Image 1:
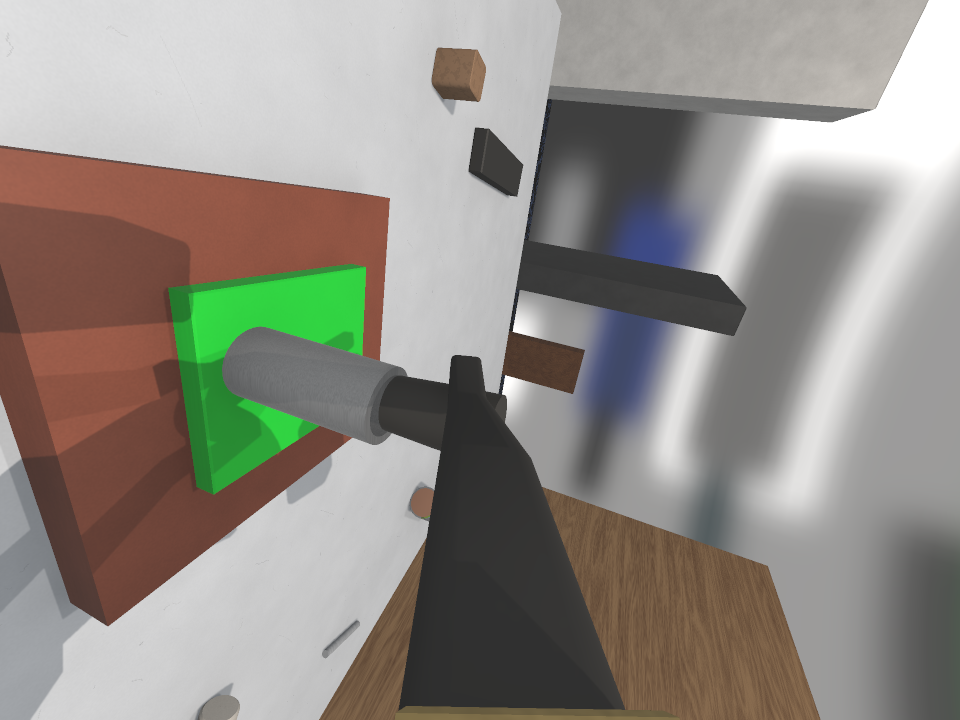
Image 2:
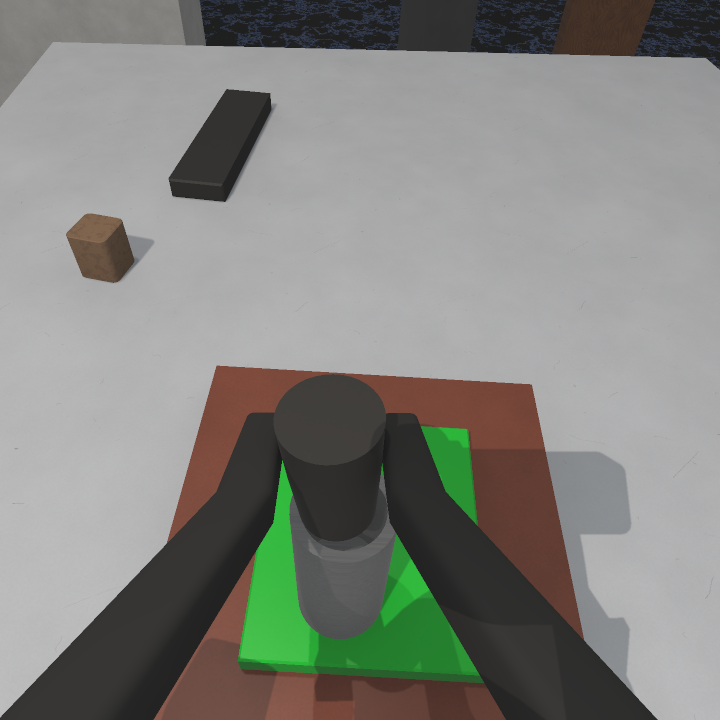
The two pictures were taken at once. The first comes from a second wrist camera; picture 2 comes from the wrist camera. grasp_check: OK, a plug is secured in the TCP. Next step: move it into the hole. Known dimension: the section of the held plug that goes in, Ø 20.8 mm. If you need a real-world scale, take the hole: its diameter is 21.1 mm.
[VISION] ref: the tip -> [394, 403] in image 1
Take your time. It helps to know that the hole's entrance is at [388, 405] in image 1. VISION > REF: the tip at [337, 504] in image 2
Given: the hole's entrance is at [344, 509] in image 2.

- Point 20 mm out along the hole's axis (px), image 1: [443, 423]
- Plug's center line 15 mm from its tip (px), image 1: [435, 414]
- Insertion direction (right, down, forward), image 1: [-0.93, -0.26, 0.26]
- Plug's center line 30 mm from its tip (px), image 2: [331, 432]
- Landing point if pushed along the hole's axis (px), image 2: [337, 508]
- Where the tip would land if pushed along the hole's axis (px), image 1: [388, 401]
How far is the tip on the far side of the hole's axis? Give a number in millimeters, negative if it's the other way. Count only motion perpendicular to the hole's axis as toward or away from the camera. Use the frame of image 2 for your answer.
0.0
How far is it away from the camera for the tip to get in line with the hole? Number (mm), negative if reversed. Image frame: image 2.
0.0
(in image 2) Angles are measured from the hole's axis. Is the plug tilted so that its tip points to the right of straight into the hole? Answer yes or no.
yes
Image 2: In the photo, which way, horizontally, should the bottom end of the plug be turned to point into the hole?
Left
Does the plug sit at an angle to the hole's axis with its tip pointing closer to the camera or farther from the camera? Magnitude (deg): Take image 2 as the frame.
0 degrees
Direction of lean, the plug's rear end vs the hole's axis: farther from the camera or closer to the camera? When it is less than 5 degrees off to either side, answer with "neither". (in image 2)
neither
